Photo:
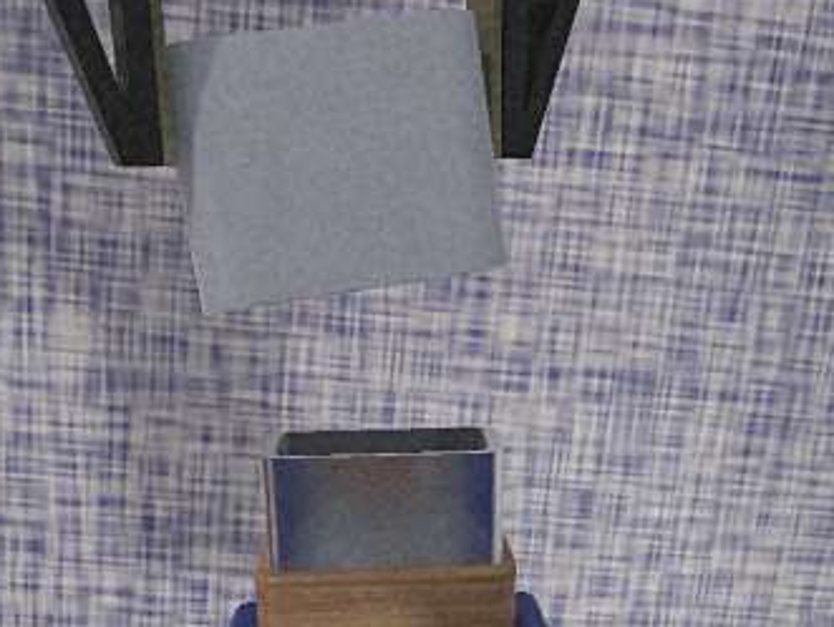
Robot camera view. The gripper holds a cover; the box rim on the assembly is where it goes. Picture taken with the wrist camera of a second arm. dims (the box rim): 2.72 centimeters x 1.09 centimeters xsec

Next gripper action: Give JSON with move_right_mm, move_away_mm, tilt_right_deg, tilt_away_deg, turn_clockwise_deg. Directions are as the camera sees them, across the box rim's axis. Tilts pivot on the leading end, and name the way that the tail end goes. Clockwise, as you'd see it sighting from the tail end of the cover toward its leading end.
{"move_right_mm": 2.4, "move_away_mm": -0.2, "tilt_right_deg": 8, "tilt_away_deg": -8, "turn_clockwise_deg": 5}
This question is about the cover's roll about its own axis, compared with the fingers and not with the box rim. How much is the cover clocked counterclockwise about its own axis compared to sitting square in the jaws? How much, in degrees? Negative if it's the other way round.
-16
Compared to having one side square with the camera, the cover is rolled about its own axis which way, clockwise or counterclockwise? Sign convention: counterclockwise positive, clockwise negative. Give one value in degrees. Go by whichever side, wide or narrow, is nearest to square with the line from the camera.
4
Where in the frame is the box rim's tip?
(382, 441)
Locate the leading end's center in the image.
(356, 291)
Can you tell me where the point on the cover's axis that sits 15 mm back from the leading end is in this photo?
(333, 150)
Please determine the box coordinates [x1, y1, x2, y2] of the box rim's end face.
[258, 424, 505, 458]
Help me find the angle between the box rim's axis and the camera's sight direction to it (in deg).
73
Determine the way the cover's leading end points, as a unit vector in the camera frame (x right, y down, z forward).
[0.15, 0.97, 0.19]
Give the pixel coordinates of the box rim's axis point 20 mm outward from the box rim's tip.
(377, 265)
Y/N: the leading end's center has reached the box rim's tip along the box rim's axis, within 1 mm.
No
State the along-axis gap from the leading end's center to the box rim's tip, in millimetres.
17.3
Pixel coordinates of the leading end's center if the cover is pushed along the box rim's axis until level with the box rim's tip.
(361, 441)
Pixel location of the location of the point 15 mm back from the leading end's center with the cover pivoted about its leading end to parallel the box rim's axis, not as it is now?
(351, 148)
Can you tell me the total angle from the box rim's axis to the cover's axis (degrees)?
11
